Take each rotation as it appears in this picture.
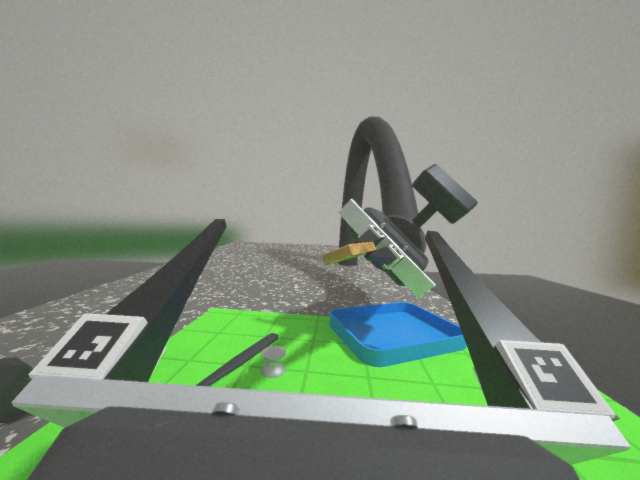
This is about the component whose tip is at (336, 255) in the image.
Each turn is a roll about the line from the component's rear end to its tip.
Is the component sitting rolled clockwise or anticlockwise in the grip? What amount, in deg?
22.5° clockwise
